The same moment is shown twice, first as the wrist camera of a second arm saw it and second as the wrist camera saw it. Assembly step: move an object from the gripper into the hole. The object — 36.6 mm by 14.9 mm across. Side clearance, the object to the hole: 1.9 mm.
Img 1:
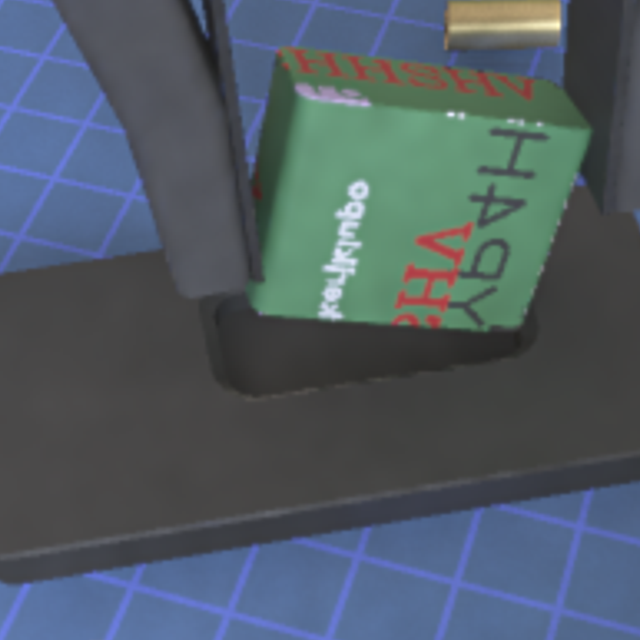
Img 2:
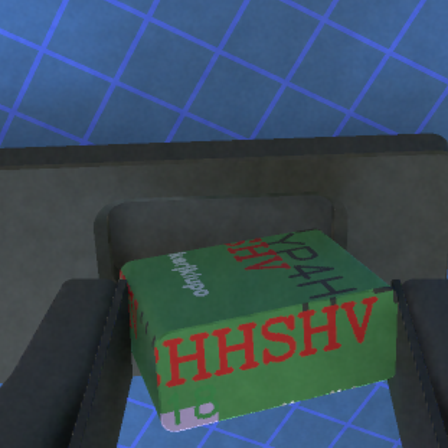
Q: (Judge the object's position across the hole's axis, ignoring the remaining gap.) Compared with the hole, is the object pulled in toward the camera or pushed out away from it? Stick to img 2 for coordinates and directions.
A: Pushed out

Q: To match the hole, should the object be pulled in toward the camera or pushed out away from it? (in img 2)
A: Pulled in

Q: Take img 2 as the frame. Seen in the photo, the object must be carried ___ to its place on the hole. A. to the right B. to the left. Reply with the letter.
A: B

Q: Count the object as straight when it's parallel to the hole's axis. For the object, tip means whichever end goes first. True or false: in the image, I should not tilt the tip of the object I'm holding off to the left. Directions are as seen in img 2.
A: True

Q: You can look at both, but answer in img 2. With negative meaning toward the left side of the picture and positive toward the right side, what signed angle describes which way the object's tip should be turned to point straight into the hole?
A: +16°

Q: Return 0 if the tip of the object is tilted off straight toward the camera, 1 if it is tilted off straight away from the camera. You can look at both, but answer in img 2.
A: 1
